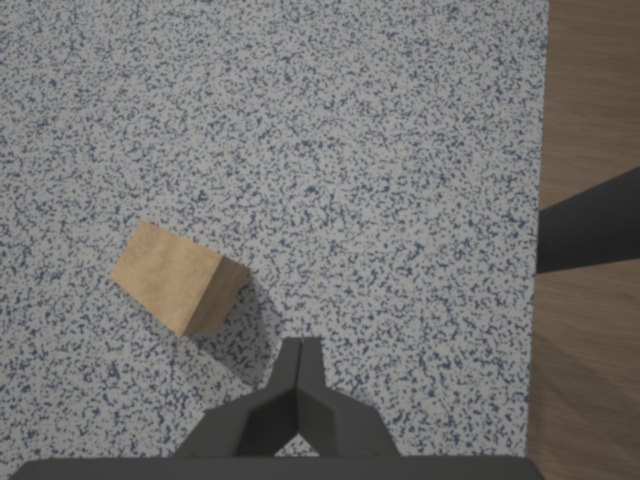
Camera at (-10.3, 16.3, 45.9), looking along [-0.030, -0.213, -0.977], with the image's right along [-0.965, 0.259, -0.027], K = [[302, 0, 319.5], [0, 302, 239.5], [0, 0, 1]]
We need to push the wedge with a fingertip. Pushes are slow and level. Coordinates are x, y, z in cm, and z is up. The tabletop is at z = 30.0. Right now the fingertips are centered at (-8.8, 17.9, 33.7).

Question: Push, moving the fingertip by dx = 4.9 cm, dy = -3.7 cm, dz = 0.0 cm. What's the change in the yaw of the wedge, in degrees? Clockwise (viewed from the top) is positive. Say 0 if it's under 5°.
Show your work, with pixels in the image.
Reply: The push goes from (303, 358) to (161, 297).
In the image, it goes mostly left.
The center of mass is at (183, 277). Projected to the push's height, it's at (158, 271).
The push's line passes below the center of mass.
Pushing left, below the center of mass, turns it clockwise.
Answer: 10
